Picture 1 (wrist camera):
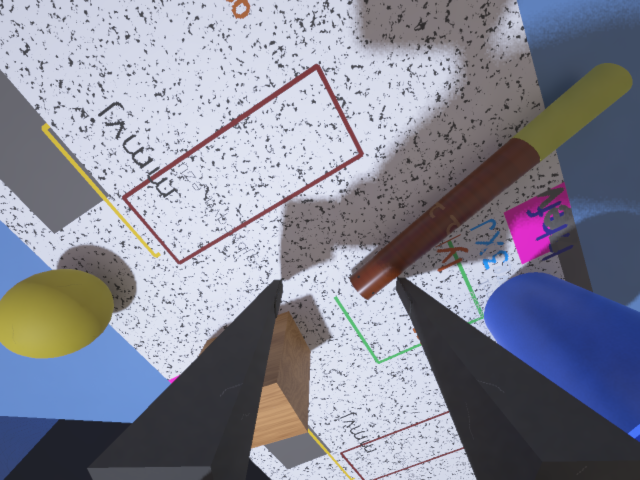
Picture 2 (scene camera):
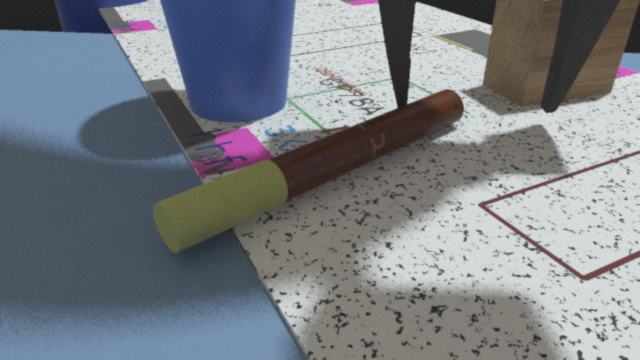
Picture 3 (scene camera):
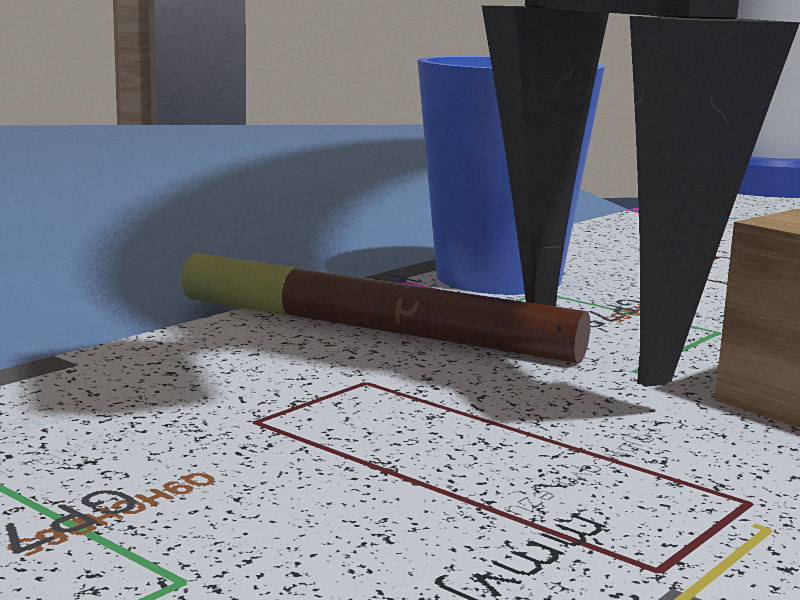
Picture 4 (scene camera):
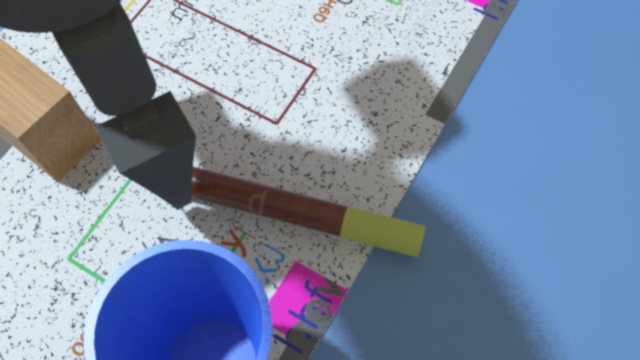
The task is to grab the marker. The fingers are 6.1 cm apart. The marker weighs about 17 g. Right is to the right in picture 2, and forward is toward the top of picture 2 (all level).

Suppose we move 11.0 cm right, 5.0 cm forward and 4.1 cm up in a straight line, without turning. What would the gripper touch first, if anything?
The marker
